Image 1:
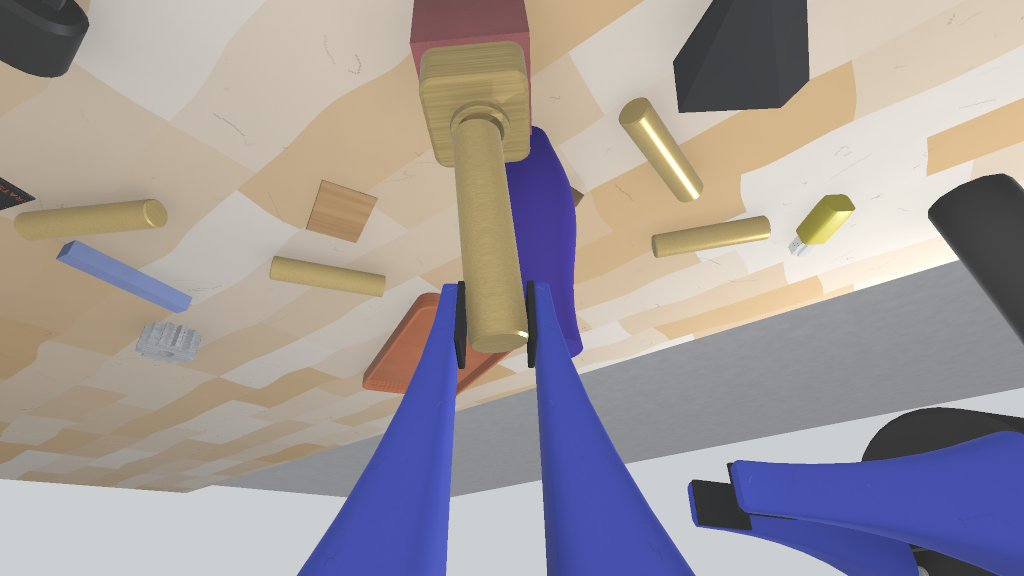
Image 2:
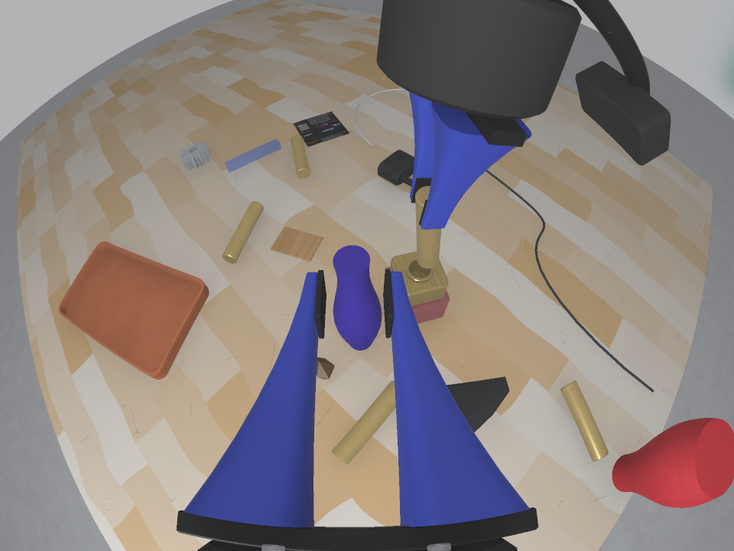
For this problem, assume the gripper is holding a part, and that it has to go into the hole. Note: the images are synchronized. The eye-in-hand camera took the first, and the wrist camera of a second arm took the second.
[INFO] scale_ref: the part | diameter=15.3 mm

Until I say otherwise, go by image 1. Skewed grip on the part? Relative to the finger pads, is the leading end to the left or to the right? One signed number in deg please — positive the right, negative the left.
-6

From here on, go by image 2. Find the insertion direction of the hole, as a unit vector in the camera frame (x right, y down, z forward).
[0.02, 0.52, 0.85]

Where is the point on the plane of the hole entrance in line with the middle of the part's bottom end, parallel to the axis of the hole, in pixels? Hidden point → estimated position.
(426, 265)

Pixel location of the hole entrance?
(419, 268)

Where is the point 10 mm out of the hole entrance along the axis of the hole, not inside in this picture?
(421, 260)

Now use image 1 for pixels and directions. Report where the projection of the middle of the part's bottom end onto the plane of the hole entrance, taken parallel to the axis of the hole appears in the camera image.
(475, 119)

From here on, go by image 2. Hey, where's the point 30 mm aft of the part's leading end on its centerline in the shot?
(428, 235)

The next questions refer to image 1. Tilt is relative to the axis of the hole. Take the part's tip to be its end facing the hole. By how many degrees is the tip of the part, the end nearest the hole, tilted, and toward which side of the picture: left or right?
3° to the left

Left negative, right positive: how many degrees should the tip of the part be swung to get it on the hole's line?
3°

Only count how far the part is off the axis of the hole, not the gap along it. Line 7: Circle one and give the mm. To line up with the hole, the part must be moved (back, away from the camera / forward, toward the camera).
Back, away from the camera, 5.3 mm

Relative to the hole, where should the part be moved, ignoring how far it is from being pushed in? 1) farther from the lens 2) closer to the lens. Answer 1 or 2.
1

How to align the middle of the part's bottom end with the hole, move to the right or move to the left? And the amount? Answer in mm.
Right, 1.5 mm

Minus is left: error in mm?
-1.5 mm

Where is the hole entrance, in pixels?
(480, 133)

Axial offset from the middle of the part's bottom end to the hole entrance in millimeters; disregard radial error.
8.2 mm

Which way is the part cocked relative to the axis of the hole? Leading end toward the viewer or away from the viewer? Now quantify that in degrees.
Toward, 7°

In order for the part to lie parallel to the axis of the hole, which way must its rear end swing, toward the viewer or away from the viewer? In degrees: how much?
Toward, 7°

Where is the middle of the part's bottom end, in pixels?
(476, 136)

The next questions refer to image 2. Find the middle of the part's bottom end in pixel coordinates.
(427, 259)

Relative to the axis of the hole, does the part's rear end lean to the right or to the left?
Left

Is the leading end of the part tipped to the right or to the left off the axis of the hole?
Right
